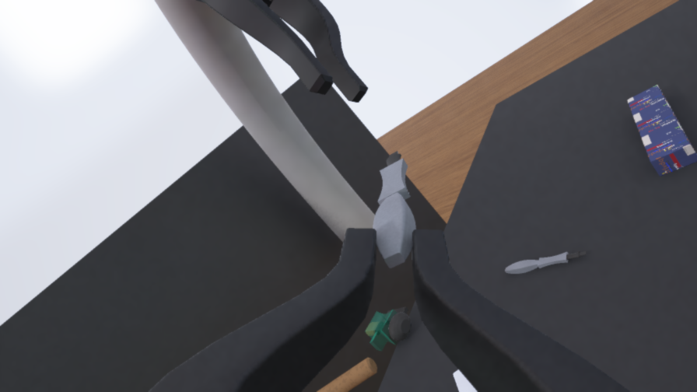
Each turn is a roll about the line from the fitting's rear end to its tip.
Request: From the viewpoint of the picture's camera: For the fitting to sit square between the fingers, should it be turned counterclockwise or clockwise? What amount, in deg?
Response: clockwise, 30°
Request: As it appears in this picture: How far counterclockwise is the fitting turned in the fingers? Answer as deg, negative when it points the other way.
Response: 30
